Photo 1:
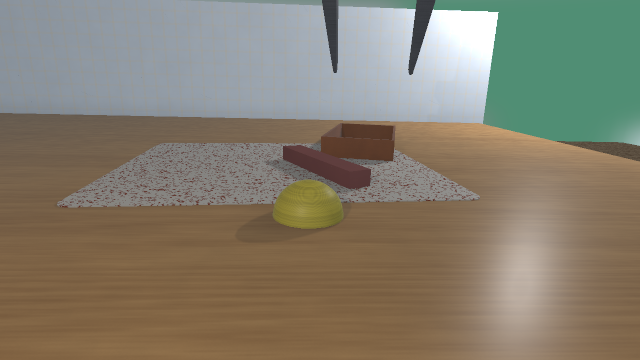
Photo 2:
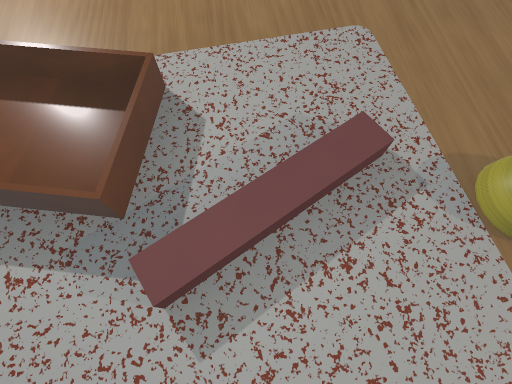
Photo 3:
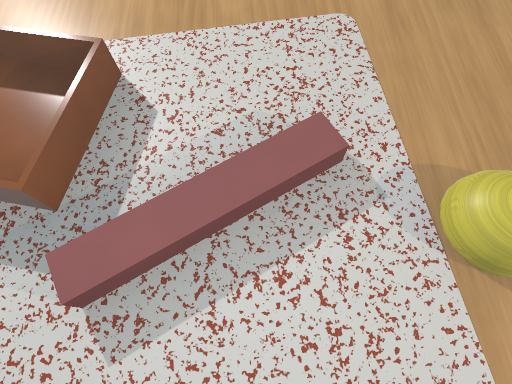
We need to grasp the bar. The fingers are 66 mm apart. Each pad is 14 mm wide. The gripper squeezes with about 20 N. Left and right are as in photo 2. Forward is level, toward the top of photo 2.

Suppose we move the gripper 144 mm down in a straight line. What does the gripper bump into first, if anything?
The table
